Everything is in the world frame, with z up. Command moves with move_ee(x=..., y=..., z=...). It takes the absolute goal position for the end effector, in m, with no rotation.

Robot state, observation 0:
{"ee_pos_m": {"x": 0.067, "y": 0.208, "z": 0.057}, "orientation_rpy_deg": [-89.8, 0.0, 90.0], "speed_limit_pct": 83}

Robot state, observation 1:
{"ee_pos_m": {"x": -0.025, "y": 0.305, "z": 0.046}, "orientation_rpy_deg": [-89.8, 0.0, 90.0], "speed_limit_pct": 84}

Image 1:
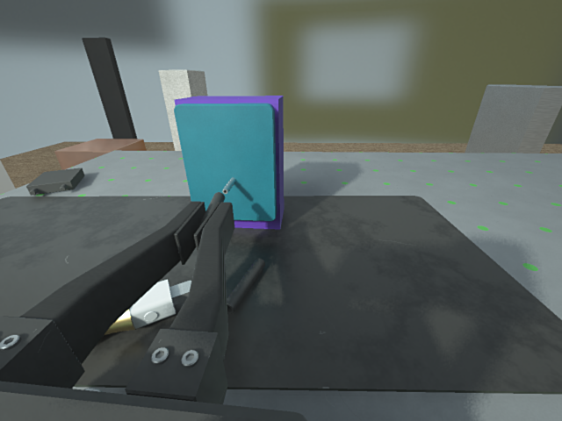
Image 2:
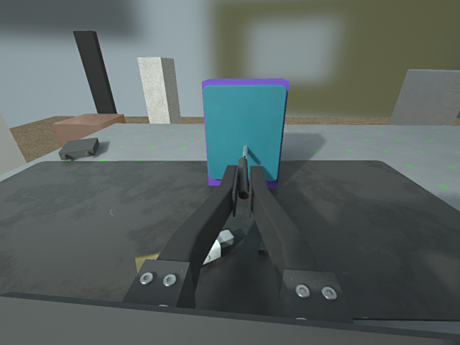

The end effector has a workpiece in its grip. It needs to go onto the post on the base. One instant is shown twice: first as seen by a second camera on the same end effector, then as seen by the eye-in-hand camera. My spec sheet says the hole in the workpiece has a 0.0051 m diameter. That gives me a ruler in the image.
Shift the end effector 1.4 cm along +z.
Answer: move_ee(x=-0.025, y=0.305, z=0.060)
